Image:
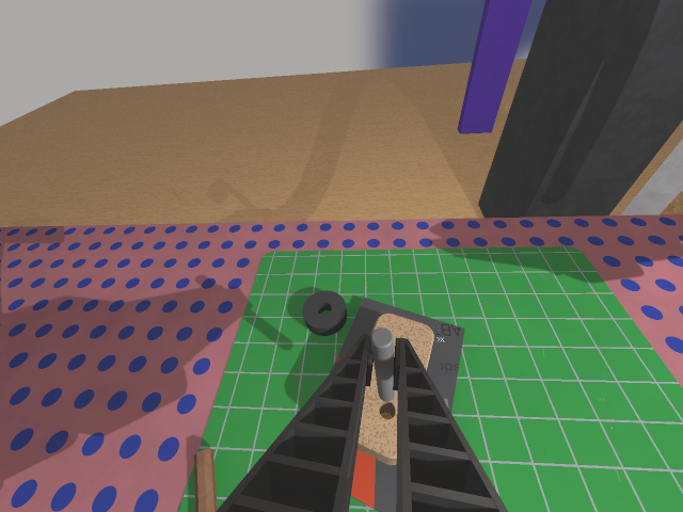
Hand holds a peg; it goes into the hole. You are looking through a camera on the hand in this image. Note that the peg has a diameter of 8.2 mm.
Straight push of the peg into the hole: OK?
Not yet. Swing the peg's top 4.2° right, pivoting on its tip. Shift the peg 1.5 mm right and 2.6 mm to the near side. Then push it straight in.

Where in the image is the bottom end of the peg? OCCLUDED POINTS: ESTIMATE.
(386, 393)

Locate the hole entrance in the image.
(387, 410)

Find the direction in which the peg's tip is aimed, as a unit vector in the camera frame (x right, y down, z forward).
[0.14, 0.71, 0.69]

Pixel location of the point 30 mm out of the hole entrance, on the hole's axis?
(389, 391)

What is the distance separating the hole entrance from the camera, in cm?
17.5 cm

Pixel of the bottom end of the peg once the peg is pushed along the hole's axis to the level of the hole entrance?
(385, 404)
